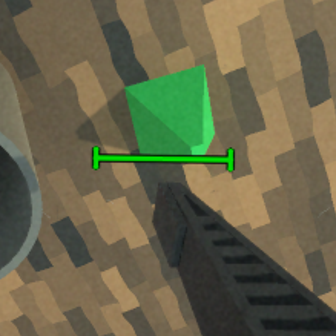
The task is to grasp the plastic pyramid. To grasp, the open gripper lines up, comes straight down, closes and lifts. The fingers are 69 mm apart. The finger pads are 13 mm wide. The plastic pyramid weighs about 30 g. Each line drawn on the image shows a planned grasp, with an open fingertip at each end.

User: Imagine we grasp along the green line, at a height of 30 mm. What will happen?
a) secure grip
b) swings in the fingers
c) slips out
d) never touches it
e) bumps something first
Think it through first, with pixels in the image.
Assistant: Open fingertips: (95, 157) and (230, 159)
Way in: clear.
The fingers overlap it by 9 mm from their tips.
They meet a corner or a slope.
That's too steep for friction to hold.
Answer: c
